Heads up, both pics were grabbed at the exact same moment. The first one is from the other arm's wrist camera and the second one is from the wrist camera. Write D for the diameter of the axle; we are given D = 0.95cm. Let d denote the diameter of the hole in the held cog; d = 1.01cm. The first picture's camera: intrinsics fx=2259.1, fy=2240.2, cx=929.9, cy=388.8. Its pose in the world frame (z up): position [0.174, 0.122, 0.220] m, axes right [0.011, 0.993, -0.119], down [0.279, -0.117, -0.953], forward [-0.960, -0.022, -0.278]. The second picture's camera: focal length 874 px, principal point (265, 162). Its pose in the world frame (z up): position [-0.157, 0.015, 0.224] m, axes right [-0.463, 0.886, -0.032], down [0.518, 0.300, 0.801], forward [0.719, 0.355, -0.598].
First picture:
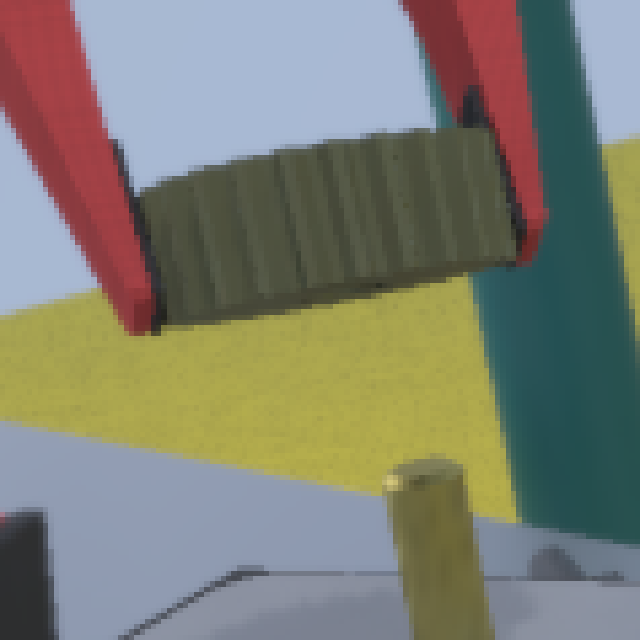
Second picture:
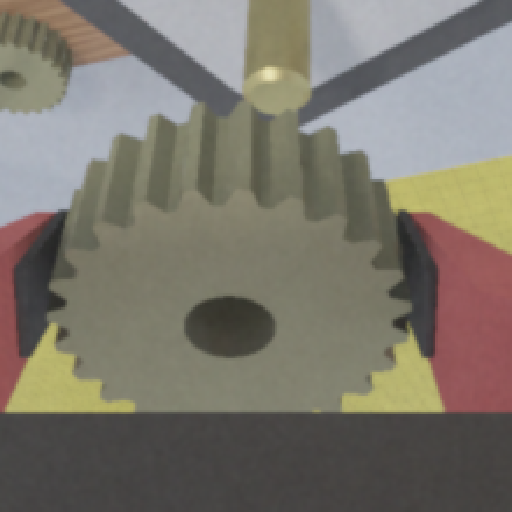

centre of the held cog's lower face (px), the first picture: (344, 292)
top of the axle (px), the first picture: (420, 467)
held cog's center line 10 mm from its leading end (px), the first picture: (325, 206)
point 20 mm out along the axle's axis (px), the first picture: (389, 302)
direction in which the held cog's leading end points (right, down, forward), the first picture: [0.21, 0.98, 0.03]
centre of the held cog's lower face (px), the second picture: (233, 235)
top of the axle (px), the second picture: (276, 97)
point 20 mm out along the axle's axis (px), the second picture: (272, 220)
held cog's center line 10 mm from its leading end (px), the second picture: (231, 295)
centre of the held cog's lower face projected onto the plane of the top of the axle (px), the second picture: (241, 97)
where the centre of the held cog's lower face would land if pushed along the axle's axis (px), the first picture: (381, 477)
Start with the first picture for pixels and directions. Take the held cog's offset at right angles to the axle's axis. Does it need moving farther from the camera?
Yes.
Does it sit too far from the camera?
No.
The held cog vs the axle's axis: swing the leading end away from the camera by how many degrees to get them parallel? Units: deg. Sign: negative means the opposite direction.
+15
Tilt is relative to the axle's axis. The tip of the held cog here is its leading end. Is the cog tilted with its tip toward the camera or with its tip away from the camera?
It's tilted 15° with its tip toward the camera.
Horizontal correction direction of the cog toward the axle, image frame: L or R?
R
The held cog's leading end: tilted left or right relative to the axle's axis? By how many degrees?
right, 1°
